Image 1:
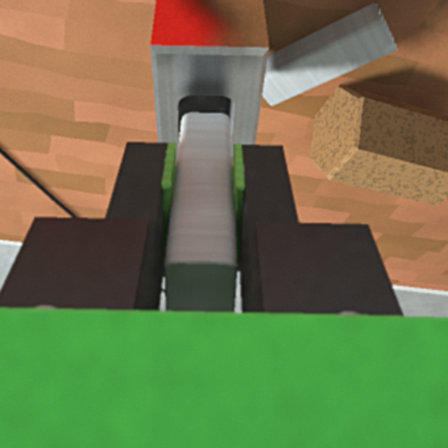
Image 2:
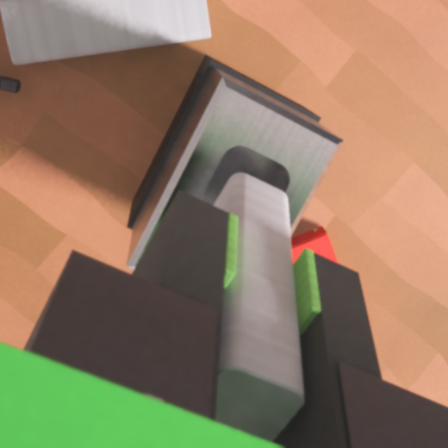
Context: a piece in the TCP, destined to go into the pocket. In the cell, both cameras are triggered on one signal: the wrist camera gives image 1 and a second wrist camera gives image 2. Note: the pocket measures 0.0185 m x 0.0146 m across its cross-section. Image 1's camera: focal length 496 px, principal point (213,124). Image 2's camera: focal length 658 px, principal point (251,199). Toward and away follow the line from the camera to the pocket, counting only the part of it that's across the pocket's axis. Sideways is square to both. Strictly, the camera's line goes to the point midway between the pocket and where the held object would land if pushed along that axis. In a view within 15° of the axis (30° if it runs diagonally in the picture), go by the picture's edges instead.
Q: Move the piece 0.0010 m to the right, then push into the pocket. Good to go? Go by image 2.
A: Not yet. Tilt the piece's tail end 12 degrees to the right and 12 degrees nearer to the camera, pivoting on its tip. Then make that move, and slide it straight in.
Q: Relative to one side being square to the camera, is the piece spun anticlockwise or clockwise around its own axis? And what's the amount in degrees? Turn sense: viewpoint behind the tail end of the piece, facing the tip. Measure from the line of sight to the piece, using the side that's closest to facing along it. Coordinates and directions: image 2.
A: clockwise, 27 degrees
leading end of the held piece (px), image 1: (205,140)
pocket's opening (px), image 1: (205,120)
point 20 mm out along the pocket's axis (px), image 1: (205,182)
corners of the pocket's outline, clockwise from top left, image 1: (177,95), (235,96), (231,143), (178,143)
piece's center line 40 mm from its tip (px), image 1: (201,259)
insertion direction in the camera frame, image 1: [0.00, -0.74, 0.68]
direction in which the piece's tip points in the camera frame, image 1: [0.01, -0.51, 0.86]
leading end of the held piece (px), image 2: (243,213)
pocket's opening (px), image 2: (242,196)
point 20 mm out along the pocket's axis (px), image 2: (255,227)
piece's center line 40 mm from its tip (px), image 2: (239,370)
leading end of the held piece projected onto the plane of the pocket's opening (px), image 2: (239,202)
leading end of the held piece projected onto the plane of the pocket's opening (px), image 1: (205,117)
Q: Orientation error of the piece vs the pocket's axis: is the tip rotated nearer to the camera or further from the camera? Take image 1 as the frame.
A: further
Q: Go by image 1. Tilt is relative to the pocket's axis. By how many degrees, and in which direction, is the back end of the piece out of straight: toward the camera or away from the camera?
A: 17°, toward the camera
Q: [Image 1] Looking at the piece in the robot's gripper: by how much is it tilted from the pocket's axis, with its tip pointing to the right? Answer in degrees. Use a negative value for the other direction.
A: 1
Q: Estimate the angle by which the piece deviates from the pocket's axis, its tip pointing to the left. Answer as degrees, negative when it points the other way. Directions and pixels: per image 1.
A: -1
